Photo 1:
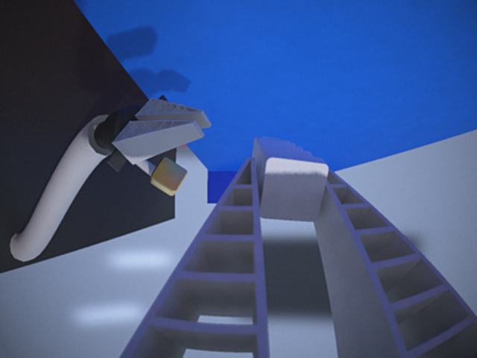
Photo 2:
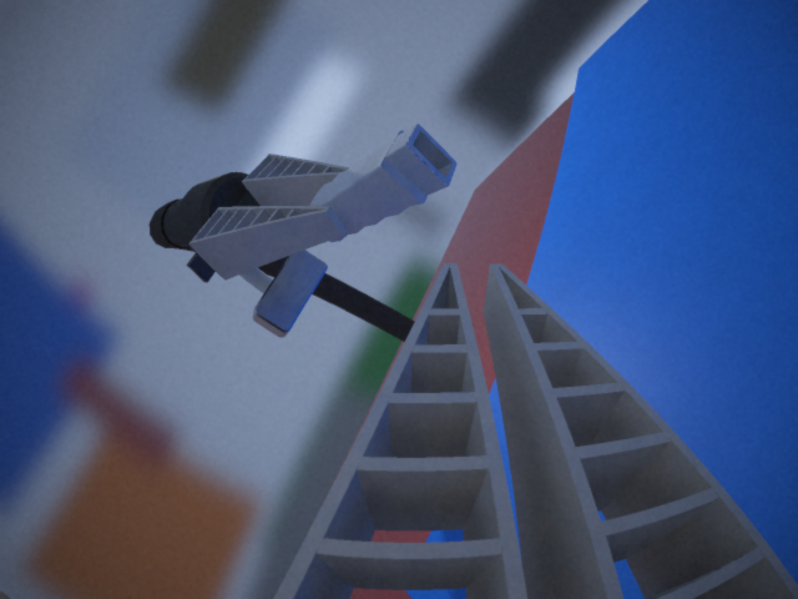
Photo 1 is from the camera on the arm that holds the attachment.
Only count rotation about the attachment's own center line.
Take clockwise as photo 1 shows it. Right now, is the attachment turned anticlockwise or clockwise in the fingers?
Clockwise
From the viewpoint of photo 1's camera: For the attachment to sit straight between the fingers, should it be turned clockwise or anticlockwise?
Anticlockwise
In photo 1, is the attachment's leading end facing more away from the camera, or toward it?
Away
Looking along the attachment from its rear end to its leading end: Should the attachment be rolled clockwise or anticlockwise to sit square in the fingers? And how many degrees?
Anticlockwise, 6.2°
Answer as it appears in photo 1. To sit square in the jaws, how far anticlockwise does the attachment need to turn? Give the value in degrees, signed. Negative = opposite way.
6.2
